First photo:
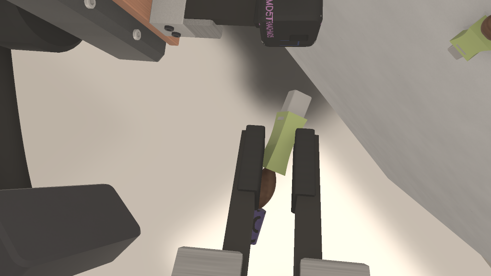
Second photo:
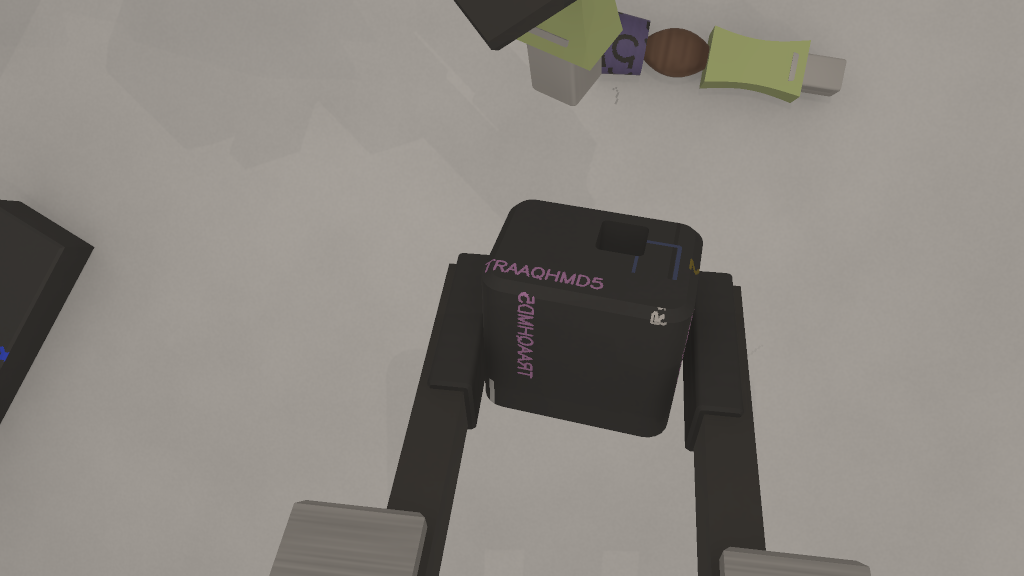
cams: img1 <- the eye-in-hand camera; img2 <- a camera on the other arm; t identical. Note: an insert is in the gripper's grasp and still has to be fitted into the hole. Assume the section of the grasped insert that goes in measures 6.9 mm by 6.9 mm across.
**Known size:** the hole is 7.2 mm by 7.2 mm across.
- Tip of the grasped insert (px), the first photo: (300, 94)
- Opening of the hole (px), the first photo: (298, 38)
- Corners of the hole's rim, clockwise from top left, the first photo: (289, 34), (309, 34), (307, 41), (289, 41)
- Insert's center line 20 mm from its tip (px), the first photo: (279, 146)
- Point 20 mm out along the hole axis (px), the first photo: (298, 89)
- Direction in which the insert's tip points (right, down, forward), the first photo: [0.38, -0.93, 0.05]
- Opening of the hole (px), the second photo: (622, 237)
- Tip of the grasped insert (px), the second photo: (567, 81)
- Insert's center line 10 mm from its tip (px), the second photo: (562, 21)
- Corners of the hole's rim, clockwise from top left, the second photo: (602, 219), (650, 227), (643, 257), (594, 248)
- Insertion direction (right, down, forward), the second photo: [-0.01, 0.73, 0.68]
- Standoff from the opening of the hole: 24 mm
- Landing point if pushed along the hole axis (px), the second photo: (558, 225)
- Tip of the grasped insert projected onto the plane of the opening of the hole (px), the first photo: (301, 28)

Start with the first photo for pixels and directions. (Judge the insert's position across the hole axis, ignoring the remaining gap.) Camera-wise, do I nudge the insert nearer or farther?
farther

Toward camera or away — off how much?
10 mm toward the camera.

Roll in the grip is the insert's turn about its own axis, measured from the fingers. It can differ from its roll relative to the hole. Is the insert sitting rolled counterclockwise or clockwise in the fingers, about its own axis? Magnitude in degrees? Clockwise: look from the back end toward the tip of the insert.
21 degrees clockwise

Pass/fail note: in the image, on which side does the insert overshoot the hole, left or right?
Right

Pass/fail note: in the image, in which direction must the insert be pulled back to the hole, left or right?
Left

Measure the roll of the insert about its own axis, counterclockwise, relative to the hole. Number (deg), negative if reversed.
-21

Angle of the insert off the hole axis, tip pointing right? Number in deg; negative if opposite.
21

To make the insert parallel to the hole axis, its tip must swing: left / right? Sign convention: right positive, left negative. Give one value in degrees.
-21

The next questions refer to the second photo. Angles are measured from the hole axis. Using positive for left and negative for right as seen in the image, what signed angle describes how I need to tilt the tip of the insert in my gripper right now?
4°

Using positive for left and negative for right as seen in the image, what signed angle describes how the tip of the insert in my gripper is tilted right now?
-4°
